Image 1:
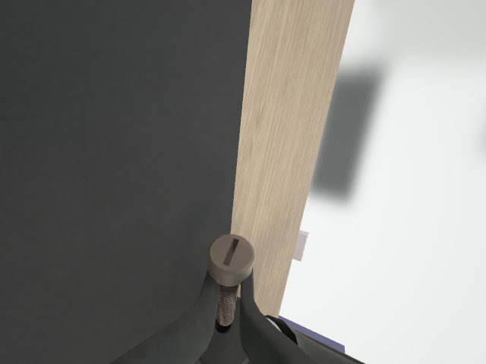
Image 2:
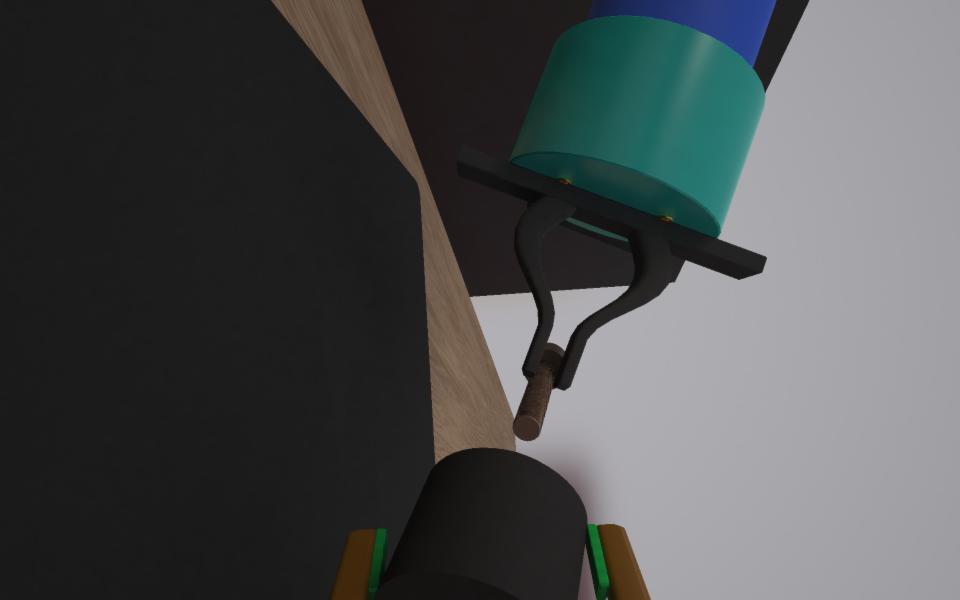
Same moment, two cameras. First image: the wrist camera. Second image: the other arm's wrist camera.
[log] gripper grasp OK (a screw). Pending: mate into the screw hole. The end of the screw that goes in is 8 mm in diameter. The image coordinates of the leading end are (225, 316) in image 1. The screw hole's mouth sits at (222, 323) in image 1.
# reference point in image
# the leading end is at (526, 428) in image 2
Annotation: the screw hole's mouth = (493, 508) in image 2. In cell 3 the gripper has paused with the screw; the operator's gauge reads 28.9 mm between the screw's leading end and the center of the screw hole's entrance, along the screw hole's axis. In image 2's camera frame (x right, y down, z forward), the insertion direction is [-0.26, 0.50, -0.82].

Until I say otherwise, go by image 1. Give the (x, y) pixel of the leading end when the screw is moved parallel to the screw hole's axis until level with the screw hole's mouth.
(226, 321)
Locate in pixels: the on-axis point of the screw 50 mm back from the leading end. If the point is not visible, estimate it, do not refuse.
(231, 253)
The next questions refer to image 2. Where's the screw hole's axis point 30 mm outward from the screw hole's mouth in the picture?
(520, 421)
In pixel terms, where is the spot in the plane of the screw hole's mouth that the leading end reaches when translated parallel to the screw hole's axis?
(501, 514)
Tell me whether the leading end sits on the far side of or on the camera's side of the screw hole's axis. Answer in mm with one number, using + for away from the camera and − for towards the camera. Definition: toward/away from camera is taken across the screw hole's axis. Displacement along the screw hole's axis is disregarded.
1
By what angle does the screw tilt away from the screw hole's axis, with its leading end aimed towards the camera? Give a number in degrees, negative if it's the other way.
16
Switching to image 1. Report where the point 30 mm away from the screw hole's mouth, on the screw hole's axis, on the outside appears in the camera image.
(220, 318)
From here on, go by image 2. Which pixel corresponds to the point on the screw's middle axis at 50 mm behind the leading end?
(547, 363)
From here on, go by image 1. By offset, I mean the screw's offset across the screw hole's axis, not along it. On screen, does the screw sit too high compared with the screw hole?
Yes
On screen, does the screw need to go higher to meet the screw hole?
No
